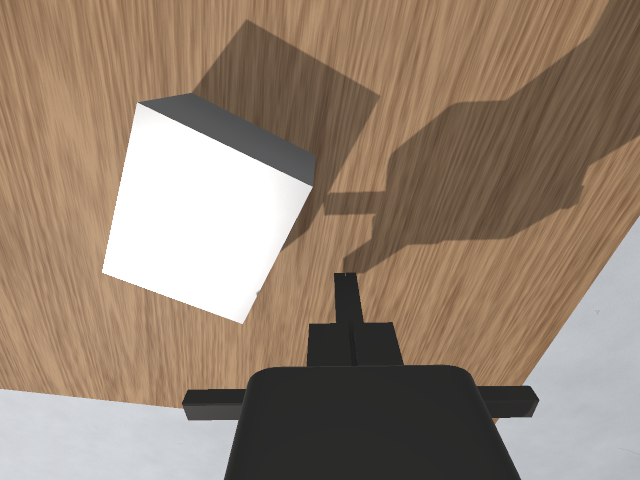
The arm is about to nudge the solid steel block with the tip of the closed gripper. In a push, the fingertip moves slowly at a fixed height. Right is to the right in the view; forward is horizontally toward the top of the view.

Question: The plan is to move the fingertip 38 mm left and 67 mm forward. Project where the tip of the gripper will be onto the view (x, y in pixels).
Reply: (262, 148)

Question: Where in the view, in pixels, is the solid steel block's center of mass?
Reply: (217, 209)

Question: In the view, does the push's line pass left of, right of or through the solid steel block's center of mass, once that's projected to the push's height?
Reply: Right of it

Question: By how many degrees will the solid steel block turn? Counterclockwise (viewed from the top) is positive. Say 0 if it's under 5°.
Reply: 38

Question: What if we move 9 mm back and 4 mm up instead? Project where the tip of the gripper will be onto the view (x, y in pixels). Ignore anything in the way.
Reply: (344, 298)

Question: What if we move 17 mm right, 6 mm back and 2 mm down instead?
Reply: (375, 286)

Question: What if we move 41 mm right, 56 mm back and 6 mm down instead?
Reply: (407, 348)
